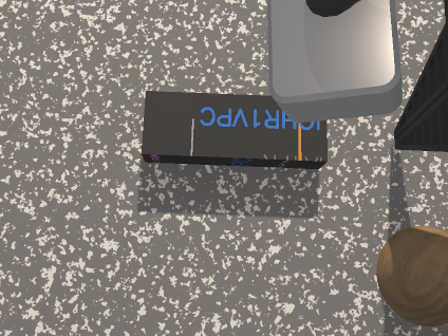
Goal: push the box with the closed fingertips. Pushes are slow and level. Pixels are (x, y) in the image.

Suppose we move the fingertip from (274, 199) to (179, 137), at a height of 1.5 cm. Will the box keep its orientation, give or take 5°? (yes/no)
no
